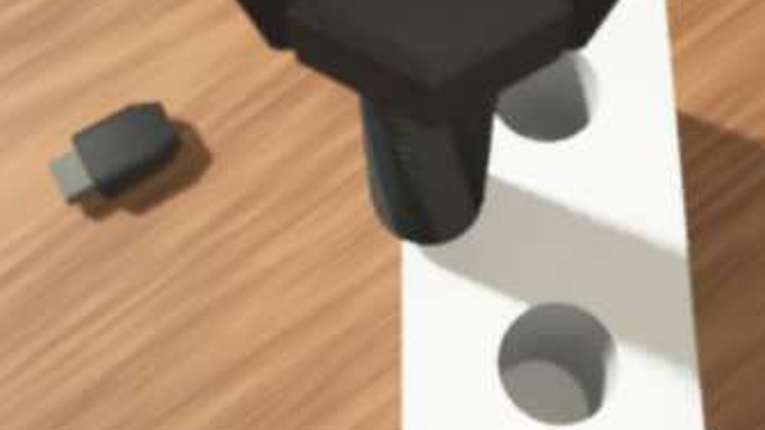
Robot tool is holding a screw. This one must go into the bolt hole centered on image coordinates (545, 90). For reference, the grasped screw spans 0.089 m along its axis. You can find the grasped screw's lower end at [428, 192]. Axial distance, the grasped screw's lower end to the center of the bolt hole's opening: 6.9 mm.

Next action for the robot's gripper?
Move the screw 19 mm to the right and 24 mm away from the viewer. Then push it straight in.
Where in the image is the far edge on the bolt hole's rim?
[548, 40]
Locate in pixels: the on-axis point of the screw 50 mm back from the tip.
[428, 74]
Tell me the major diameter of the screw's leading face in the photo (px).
106 px
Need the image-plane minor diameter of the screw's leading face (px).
100 px
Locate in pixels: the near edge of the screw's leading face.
[422, 243]
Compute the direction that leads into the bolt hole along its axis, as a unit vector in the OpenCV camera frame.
[0.01, 0.43, 0.90]
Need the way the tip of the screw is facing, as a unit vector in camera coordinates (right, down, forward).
[0.00, 0.44, 0.90]
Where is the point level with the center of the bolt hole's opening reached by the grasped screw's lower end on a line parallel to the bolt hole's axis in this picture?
[428, 204]
